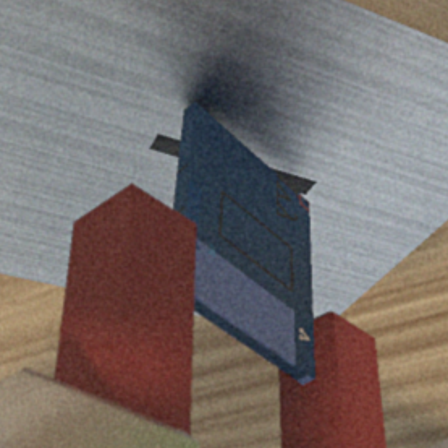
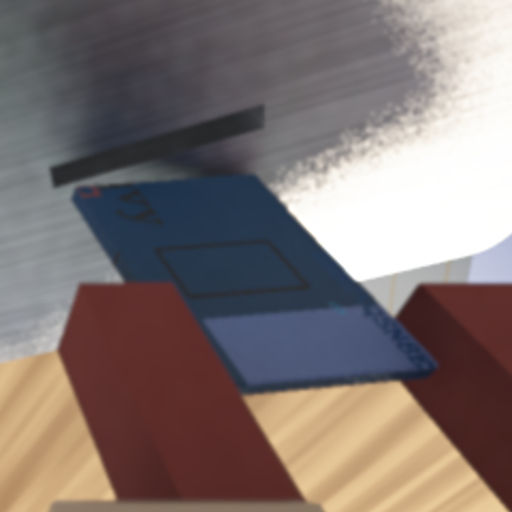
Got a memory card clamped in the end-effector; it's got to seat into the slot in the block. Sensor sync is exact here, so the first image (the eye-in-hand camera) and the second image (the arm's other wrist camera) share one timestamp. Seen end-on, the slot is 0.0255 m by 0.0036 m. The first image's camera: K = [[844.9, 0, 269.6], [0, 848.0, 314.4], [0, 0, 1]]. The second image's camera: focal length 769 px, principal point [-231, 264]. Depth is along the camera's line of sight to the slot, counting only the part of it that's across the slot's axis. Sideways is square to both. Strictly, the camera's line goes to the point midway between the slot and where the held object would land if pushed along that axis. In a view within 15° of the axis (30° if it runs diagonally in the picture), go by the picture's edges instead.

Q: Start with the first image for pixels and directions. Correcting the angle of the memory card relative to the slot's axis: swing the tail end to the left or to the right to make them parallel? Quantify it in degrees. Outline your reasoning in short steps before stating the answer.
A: Leading end at [250, 157]
30 mm back along its center line: [244, 325]
If it were straight, that would be at [256, 347]
The difference has a component of 11.1 px to the left
At about 8.27 px/mm, that's 11.1 / 8.27 = 1.3 mm
Its tail end leans asin(1.3 / 30) = 2° that way, so its leading end points to the right
Answer: Right, 2°
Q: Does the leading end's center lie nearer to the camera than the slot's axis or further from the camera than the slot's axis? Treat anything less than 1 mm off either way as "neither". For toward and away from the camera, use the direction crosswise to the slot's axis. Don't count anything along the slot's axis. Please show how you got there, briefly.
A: The first image: leading end at [250, 157], slot at [235, 165]
The second image: leading end at [162, 185], slot at [154, 148]
Let g be the gap along the axis, d the offset away from the first image's camera, and s the offset to the right in the first image
s ≈ 2.1 mm
In the first image it looks -1.1 mm out along the axis: 0.77 g + 0.64 d - 0.01 s = -1.1
In the second image it looks 4.6 mm out along the axis: 0.61 g - 0.79 d + 0.08 s = 4.6
Solving: g = 2.0 mm, d = -4.1 mm
Answer: Nearer
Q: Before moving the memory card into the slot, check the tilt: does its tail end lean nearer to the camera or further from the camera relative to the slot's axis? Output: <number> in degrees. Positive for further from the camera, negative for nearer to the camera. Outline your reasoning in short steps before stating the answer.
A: Leading end at [250, 157]
30 mm back along its center line: [244, 325]
If it were straight, that would be at [256, 347]
The difference has a component of 18.9 px nearer to the camera
At about 3.93 px/mm, that's 18.9 / 3.93 = 4.8 mm
Its tail end leans asin(4.8 / 30) = 9° that way, so its leading end points further from the camera
Answer: -9
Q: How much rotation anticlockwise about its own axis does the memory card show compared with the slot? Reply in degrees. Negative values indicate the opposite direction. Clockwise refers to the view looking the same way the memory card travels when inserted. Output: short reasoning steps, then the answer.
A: Across its leading end, its midline runs from [244, 161] to [255, 153]
Matched to the slot, that would run from [246, 162] to [253, 152]
So it's rolled about 22° clockwise
Answer: -22
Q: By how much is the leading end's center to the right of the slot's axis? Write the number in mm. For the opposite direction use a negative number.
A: 2.1
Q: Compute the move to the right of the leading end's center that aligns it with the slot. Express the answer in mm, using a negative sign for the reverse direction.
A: -2.1
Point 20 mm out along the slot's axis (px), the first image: [238, 282]
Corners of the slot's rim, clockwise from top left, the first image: [157, 133], [317, 181], [305, 195], [148, 149]
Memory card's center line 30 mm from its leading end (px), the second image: [308, 367]
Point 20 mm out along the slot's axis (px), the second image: [220, 244]
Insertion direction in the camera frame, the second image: [0.04, -0.63, 0.78]
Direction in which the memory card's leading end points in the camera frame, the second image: [-0.11, -0.68, 0.73]
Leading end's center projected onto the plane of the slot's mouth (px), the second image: [156, 177]
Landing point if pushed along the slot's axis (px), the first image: [249, 146]
